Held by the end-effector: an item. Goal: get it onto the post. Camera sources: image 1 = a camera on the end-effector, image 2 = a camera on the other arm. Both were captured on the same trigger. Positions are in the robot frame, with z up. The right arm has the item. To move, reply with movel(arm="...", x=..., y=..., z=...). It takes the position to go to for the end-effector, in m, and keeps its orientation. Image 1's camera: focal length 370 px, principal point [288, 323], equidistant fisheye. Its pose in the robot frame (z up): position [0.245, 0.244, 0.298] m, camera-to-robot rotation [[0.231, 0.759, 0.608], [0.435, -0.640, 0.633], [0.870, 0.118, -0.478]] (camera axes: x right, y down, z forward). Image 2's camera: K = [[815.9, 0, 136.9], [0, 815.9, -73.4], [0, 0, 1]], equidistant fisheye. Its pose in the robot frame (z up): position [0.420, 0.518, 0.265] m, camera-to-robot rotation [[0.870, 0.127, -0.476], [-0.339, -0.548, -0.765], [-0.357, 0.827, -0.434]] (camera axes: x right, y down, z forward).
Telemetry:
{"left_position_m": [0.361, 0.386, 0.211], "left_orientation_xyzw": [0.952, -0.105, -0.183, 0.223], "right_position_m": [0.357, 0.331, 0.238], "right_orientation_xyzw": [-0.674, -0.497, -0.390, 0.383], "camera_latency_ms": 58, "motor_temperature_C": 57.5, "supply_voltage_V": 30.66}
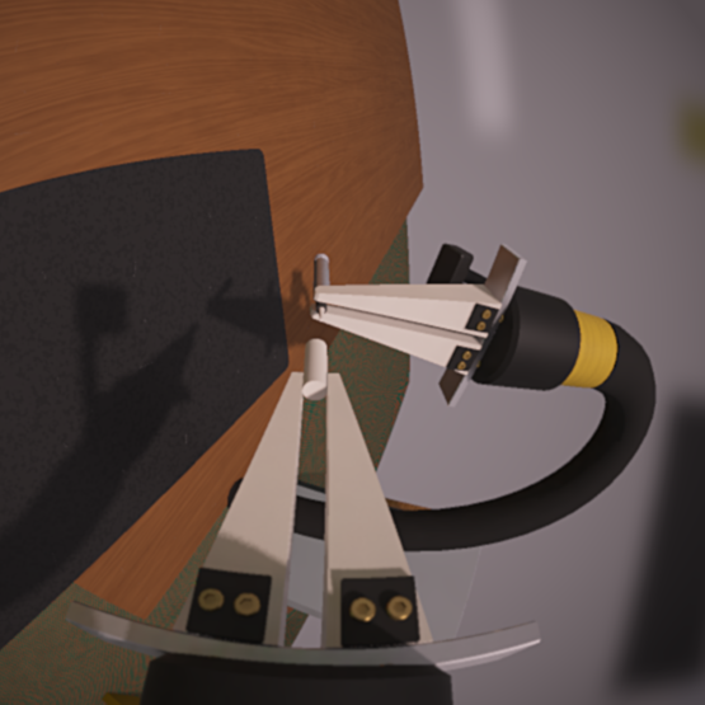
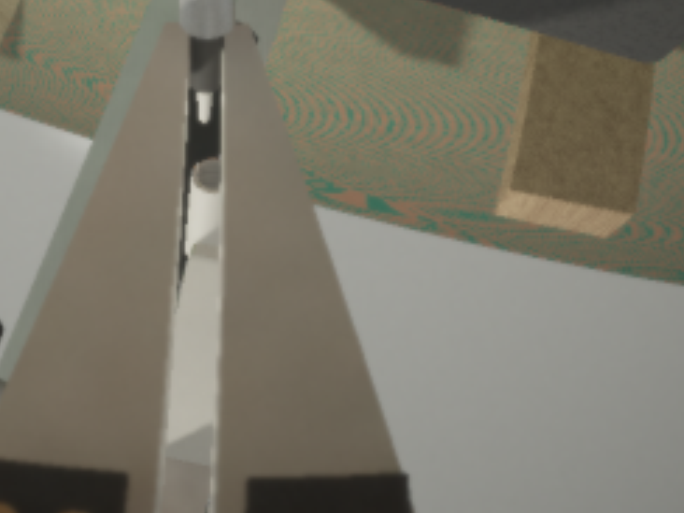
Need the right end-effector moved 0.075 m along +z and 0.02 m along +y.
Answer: movel(arm="right", x=0.357, y=0.351, z=0.313)

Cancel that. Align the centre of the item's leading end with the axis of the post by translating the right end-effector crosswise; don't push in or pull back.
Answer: movel(arm="right", x=0.355, y=0.332, z=0.241)
